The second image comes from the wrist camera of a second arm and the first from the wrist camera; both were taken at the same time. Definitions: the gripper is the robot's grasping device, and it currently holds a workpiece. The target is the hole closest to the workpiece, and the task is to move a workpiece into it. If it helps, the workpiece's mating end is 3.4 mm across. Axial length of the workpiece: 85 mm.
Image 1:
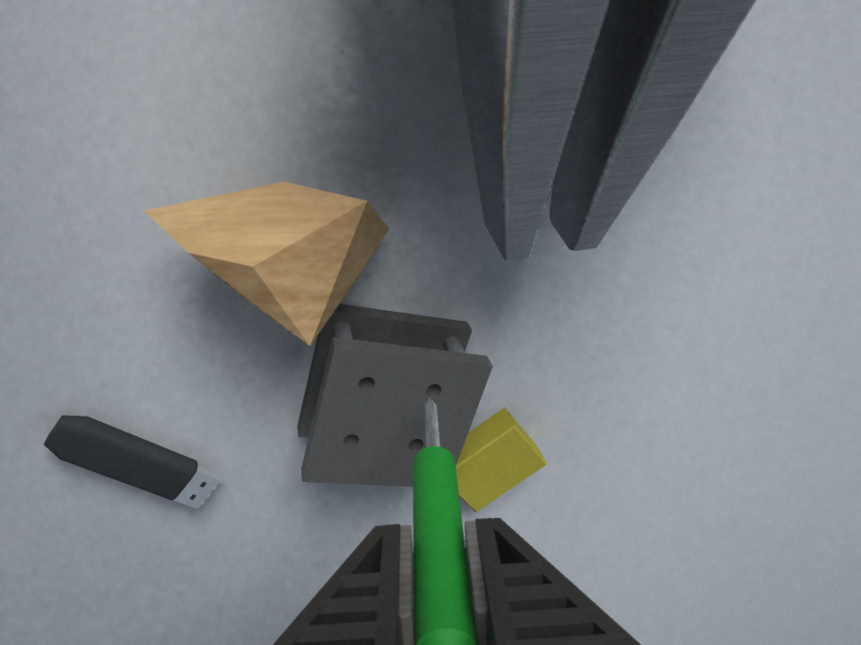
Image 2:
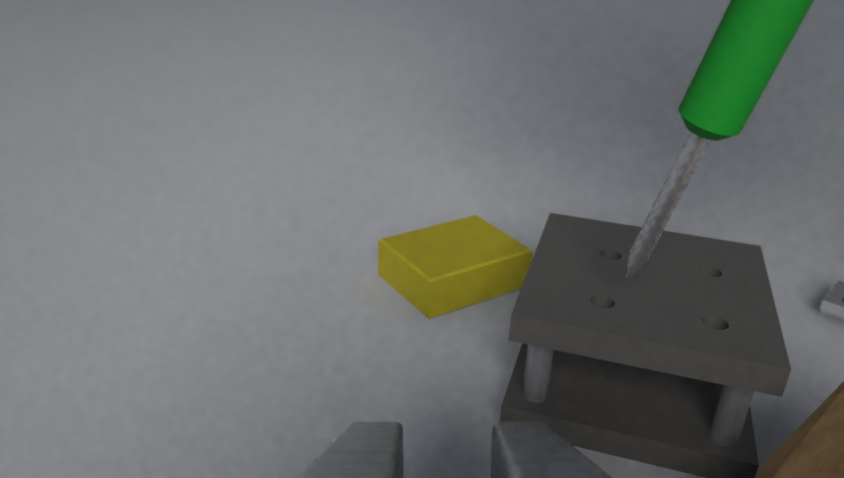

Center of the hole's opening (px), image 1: [433, 390]
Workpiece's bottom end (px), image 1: [429, 398]
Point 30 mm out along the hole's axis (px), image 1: [462, 459]
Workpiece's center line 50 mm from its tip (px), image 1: [437, 515]
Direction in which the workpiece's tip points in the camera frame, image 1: [-0.03, -0.37, 0.93]
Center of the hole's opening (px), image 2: [602, 301]
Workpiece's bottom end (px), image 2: [627, 277]
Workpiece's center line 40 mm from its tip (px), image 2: [734, 71]
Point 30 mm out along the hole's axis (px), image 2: [629, 149]
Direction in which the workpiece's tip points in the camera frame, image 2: [-0.23, 0.79, 0.57]
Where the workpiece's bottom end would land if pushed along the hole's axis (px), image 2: [620, 310]
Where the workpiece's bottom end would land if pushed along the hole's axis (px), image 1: [424, 384]
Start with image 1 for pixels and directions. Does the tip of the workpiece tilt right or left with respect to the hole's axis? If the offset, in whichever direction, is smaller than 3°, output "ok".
Right
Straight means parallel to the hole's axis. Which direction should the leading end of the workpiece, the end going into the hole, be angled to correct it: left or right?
left
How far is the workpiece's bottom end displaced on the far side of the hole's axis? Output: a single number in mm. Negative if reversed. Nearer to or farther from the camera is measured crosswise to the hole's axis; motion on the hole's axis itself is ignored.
-3
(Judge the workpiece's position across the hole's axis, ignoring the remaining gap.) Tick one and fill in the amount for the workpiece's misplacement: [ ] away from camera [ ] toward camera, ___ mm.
Toward camera, 3 mm
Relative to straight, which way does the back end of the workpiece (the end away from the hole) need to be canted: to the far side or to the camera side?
Far side
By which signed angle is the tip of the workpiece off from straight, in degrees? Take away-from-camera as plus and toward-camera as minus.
+11.7°
